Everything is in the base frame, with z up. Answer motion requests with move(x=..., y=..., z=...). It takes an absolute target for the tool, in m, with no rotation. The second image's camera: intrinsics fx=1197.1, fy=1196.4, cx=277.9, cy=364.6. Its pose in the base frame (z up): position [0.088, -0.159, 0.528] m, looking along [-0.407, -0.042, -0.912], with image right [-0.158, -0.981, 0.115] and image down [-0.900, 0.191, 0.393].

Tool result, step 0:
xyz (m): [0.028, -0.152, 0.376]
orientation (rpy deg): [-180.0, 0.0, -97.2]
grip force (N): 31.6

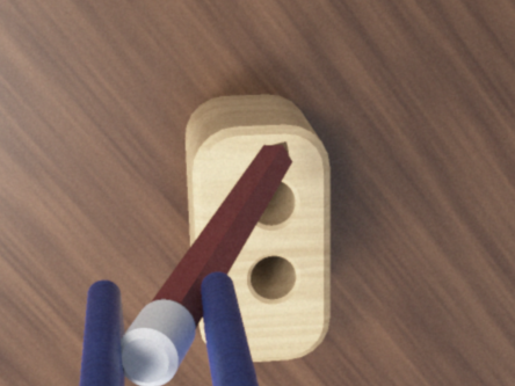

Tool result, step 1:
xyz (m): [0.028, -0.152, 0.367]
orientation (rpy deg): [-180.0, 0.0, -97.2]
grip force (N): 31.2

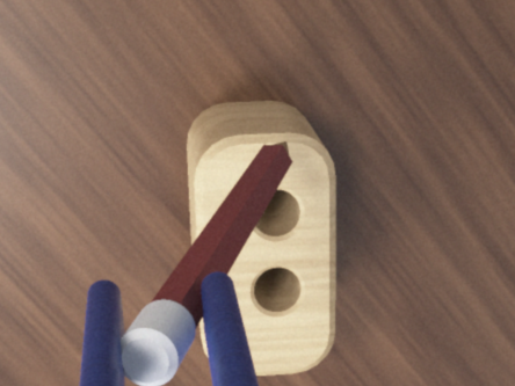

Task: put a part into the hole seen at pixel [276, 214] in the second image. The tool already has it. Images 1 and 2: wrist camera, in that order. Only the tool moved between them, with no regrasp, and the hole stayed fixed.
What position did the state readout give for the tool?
[0.028, -0.152, 0.367]
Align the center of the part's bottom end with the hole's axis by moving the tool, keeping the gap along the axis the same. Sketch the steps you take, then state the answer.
Now at [0.028, -0.152, 0.367]
Move by [-0.017, 0.004, 0.000]
x: 0.028 - 0.017 = 0.011
y: -0.152 + 0.004 = -0.148
z: 0.367 + 0.000 = 0.367
=> move(x=0.011, y=-0.148, z=0.367)
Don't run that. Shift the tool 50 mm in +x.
move(x=0.078, y=-0.152, z=0.367)
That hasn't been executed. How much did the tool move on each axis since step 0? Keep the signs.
[0.000, 0.000, -0.009]
